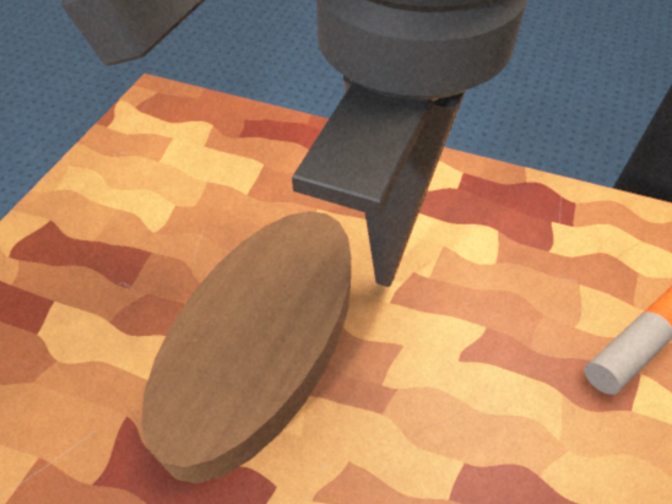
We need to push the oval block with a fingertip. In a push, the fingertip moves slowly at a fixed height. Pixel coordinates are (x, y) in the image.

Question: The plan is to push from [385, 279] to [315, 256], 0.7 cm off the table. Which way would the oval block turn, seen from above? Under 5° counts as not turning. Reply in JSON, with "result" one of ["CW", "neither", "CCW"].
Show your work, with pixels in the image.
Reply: In the image, it goes mostly left.
The center of mass is at [259, 332]. Projected to the push's height, it's at [260, 336].
The push's line passes above the center of mass.
Pushing left, above the center of mass, turns it counterclockwise.
Answer: {"result": "CCW"}
